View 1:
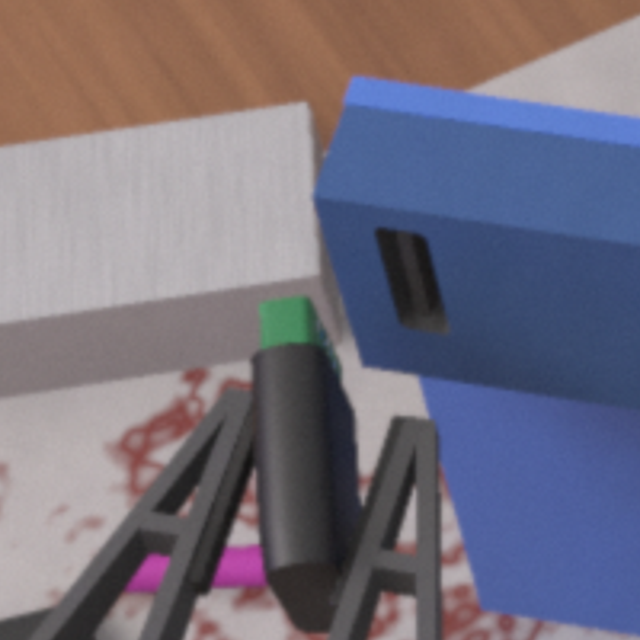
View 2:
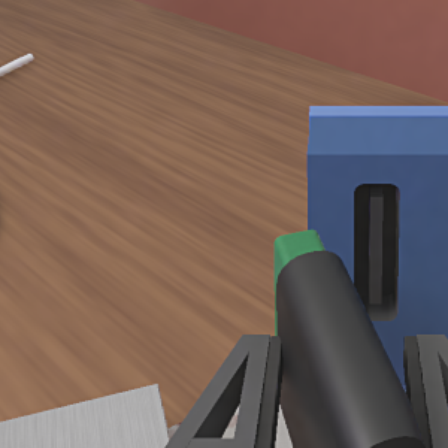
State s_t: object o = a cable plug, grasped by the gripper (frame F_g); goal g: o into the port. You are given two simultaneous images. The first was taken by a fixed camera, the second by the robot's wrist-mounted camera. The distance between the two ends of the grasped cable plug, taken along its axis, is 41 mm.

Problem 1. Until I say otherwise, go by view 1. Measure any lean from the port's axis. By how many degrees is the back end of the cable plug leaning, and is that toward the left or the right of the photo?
20.8°, toward the right.

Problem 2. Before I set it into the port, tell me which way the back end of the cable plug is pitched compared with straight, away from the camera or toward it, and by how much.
Away from the camera by 2.9°

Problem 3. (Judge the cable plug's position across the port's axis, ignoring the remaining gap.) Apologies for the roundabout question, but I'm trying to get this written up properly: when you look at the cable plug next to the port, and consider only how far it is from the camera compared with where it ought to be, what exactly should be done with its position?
Move it closer to the camera

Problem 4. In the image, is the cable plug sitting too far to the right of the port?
No
